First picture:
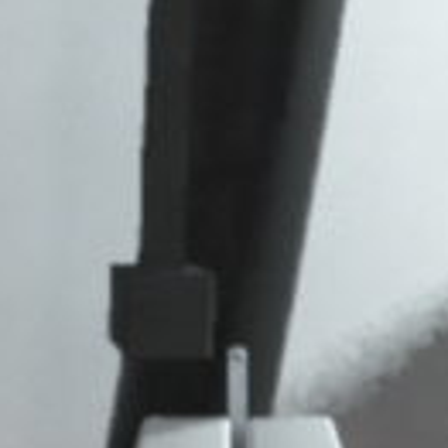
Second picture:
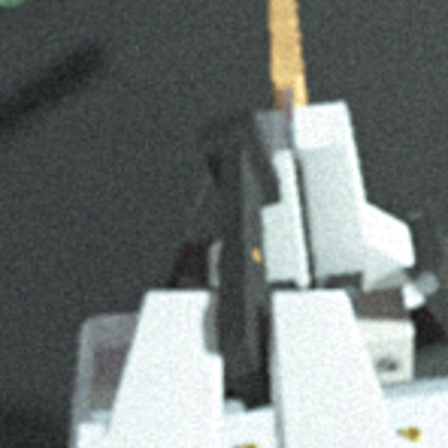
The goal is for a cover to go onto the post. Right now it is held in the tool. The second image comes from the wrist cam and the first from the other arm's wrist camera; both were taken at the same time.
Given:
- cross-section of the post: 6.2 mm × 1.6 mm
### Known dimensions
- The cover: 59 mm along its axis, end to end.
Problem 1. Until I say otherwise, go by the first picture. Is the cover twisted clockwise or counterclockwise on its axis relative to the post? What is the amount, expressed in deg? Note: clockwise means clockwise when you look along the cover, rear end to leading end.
counterclockwise, 12 deg
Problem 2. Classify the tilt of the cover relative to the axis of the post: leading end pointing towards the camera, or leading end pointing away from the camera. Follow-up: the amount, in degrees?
towards, 1 deg
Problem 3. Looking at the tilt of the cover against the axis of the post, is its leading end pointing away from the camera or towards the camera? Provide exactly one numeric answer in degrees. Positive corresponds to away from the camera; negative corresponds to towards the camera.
-1
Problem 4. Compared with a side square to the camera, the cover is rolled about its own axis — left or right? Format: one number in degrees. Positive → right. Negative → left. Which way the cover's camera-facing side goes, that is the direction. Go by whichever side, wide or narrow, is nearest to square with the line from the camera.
9
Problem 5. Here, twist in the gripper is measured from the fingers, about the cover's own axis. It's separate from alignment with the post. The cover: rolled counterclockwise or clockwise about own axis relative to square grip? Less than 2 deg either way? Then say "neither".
counterclockwise
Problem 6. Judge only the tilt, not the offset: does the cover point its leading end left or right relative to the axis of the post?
left
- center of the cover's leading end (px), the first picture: [157, 349]
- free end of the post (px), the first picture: [237, 351]
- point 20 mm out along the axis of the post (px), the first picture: [237, 150]
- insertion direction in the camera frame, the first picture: [0.00, 1.00, 0.04]
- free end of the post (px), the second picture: [292, 141]
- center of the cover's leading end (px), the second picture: [241, 152]
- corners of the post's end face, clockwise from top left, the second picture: [284, 123], [295, 122], [299, 159], [289, 160]
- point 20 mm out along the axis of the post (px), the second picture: [295, 199]
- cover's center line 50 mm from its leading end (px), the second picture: [245, 330]
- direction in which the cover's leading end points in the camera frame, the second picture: [-0.02, -0.35, 0.94]
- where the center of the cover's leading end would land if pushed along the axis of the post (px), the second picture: [241, 151]
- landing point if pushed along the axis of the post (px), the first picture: [157, 352]
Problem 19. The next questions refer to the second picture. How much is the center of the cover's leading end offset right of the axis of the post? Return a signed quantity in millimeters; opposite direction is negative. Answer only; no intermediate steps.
-7.9
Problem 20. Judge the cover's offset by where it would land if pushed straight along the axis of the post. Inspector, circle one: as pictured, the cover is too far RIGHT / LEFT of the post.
Left
